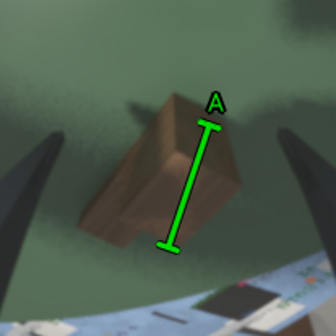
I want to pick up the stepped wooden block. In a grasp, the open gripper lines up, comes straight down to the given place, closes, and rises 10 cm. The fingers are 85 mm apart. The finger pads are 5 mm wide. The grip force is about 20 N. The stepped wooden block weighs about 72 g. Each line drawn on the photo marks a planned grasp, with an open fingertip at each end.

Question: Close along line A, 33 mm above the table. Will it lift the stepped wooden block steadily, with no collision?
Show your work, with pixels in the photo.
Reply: Open fingertips: (168, 247) and (209, 125)
Way in: clear.
The fingers overlap it by 22 mm from their tips.
Width at the pads: 49 mm
Once gripped, the pads press on it about 10° from head-on.
Weight: about 72 g
Center of mass: (160, 179), 16 mm horizontally from the middle of where it's gripped
The pads can hold that.
Answer: Yes.
